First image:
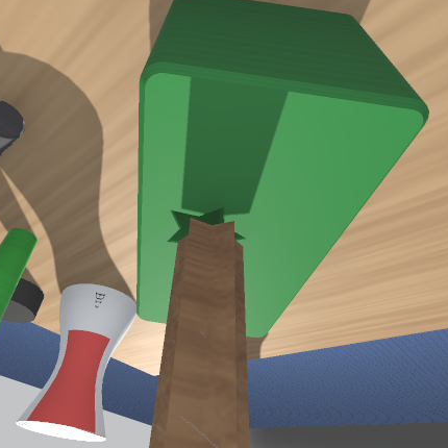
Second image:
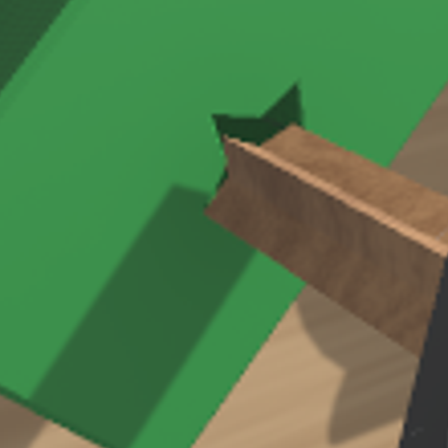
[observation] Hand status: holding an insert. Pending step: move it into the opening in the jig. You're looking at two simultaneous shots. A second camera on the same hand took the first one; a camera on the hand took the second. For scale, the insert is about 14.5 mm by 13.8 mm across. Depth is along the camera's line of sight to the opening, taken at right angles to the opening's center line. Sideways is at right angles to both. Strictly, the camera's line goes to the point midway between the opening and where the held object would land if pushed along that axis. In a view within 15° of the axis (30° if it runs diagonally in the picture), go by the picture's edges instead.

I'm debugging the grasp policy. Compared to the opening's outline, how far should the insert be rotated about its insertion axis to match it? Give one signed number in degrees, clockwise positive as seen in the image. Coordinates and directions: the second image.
-11°
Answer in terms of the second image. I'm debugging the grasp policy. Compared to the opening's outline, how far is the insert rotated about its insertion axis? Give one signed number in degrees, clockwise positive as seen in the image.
11°
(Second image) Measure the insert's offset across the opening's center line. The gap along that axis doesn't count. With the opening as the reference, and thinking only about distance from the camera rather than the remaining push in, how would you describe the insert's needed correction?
Further from the camera
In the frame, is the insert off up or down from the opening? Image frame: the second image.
down
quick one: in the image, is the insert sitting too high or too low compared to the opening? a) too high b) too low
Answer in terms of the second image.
b
